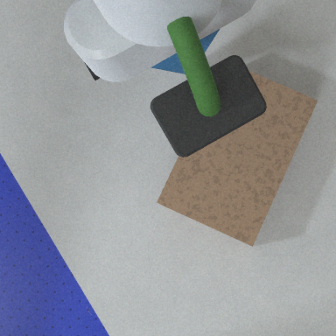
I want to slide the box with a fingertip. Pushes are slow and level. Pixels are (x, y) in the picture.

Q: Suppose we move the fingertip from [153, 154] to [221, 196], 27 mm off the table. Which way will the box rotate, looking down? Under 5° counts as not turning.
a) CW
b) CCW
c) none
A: b

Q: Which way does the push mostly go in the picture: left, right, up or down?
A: right
